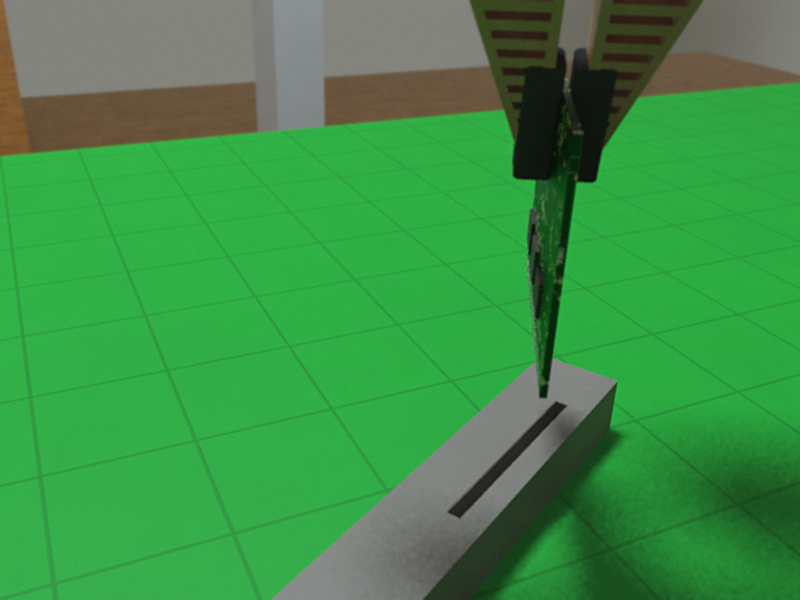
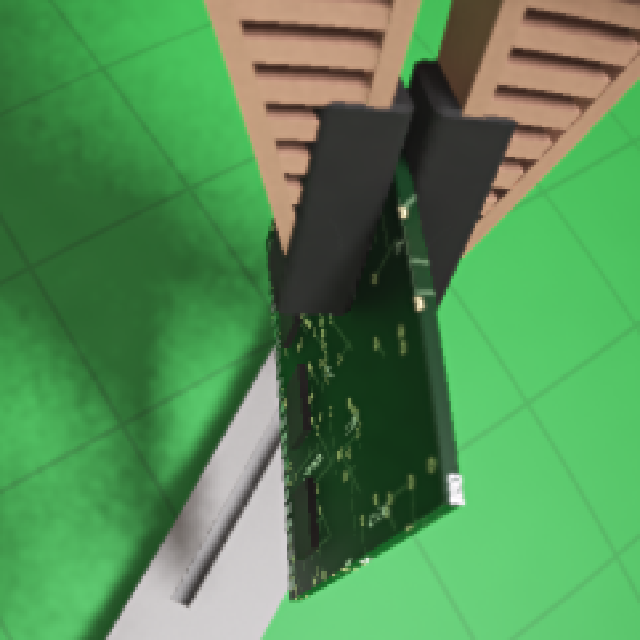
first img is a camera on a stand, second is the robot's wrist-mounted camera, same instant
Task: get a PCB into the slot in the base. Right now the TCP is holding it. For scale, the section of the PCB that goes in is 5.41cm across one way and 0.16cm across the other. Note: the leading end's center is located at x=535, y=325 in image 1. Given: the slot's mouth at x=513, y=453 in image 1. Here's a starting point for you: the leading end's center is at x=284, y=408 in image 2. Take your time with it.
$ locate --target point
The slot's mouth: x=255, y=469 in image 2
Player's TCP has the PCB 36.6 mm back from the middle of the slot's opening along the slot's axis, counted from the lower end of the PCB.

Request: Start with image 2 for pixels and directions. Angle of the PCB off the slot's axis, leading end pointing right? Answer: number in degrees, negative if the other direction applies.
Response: 0

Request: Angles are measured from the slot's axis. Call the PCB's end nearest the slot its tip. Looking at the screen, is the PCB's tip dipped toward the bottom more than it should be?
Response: Yes

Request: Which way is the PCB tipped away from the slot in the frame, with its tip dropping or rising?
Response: dropping

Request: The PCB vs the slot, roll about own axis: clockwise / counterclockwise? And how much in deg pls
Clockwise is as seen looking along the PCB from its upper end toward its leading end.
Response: Counterclockwise, 30°

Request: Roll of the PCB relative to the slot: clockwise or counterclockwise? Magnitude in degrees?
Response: Counterclockwise, 30°

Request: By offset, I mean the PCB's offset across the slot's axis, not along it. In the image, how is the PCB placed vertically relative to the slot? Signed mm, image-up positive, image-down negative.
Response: +1 mm

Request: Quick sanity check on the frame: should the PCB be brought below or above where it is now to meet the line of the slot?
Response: Below

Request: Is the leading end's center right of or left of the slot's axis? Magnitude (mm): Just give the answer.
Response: Left, 2 mm

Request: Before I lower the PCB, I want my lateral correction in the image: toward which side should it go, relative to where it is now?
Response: The right.
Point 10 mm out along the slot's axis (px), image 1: x=516, y=419
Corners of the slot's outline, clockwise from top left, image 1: x=556, y=400, x=567, y=404, x=460, y=517, x=447, y=511
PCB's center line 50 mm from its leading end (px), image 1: x=561, y=109
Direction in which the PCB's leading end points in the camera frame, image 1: [-0.02, 0.86, 0.52]
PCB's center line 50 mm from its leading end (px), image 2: x=387, y=211
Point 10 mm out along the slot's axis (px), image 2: x=264, y=457
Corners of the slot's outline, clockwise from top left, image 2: x=314, y=341, x=329, y=349, x=188, y=607, x=172, y=598
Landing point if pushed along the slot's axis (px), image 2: x=246, y=462
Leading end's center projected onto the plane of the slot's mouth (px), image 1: x=520, y=456

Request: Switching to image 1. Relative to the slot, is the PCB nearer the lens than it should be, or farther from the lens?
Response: Nearer
